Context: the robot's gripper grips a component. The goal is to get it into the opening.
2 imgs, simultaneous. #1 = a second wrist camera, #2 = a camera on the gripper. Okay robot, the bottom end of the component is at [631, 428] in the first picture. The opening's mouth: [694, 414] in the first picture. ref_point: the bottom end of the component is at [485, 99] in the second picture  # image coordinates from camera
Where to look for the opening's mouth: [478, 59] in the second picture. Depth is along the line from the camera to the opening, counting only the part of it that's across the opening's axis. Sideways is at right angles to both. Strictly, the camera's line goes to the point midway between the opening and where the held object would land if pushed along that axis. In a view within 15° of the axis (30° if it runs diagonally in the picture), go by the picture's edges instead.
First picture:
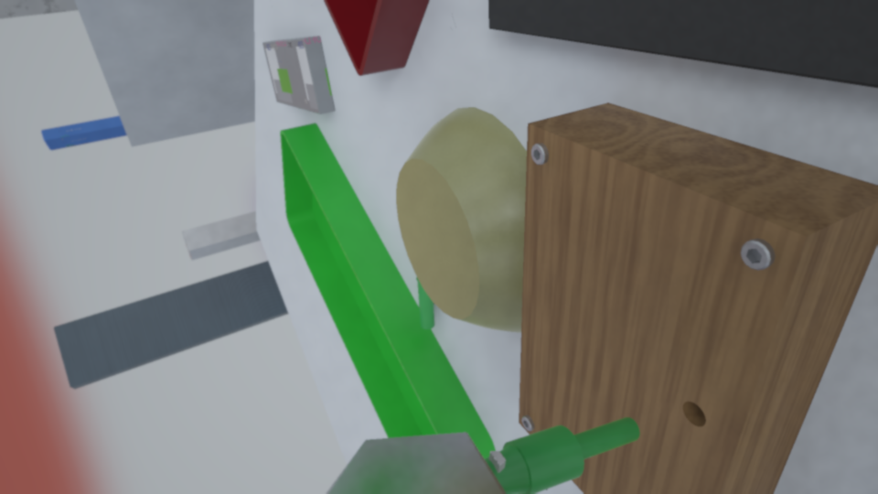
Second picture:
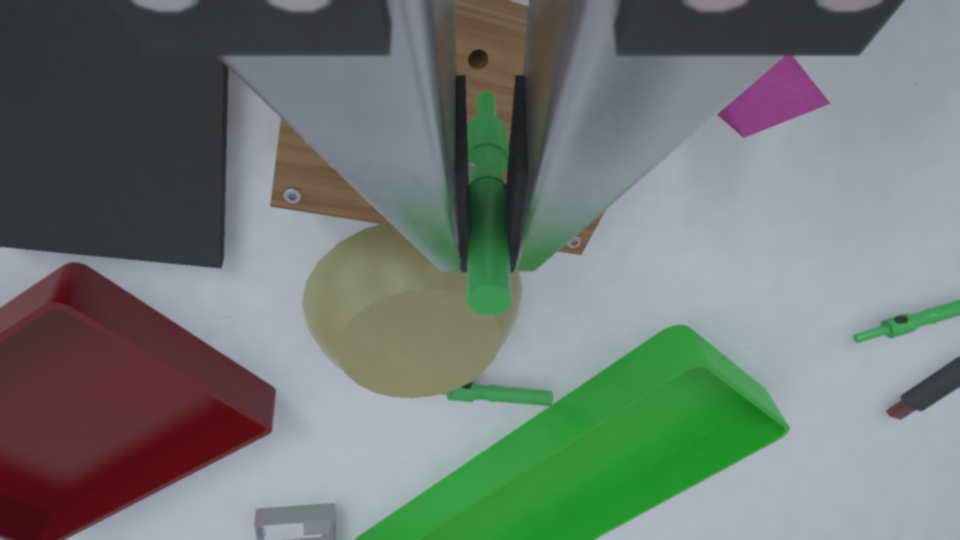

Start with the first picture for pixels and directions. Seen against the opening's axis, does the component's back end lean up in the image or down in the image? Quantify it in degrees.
Up, 8.0°
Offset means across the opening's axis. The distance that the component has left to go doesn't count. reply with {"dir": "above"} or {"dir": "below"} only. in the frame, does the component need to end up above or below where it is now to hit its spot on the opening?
{"dir": "below"}
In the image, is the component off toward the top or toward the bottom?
Top
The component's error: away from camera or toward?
Away from the camera.
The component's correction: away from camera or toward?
Toward the camera.
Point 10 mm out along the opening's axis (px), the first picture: [657, 436]
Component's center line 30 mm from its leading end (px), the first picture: [498, 475]
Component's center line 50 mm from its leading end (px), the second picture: [488, 237]
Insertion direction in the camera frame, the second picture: [-0.16, -0.67, 0.72]
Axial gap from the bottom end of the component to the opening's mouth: 11.5 mm
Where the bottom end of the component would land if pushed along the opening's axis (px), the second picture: [478, 78]
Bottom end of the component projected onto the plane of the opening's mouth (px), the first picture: [673, 404]
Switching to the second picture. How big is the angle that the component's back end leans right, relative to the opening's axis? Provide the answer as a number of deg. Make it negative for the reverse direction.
-9.4
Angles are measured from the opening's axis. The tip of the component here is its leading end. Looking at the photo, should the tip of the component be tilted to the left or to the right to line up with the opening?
To the left.
